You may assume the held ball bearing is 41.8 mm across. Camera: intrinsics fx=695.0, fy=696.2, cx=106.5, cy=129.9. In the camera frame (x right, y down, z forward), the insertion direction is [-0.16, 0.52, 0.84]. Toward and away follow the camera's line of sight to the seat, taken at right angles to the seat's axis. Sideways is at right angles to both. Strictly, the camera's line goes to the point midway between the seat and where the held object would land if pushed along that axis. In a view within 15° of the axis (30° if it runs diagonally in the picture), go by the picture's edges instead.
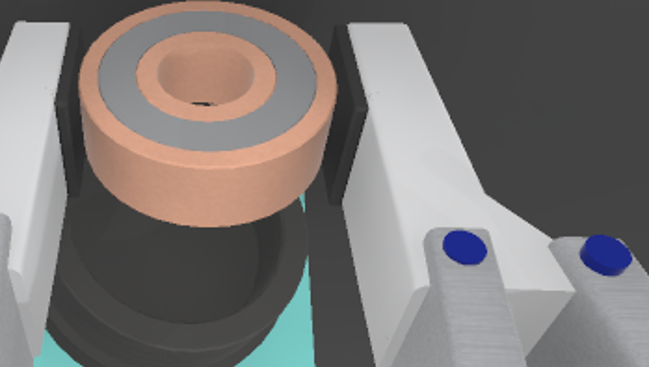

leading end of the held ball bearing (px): (201, 132)
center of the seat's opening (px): (177, 212)
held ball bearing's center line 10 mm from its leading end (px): (204, 90)
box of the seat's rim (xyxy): [68, 119, 282, 321]
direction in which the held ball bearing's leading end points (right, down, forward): [0.06, 0.71, 0.70]
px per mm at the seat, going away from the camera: 4.6
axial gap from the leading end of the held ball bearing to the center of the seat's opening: 17.1 mm
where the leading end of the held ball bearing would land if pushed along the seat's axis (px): (178, 177)

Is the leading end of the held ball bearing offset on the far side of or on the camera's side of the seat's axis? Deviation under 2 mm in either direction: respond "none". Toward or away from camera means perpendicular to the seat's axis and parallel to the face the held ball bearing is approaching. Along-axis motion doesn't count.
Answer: far side

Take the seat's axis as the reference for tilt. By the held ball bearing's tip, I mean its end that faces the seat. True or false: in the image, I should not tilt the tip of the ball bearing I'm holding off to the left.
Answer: False

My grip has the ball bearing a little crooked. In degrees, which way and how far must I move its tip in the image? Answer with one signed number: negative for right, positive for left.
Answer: 17°

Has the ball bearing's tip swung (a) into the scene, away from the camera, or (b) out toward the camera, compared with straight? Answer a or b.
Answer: b

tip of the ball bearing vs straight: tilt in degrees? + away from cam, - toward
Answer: -6°
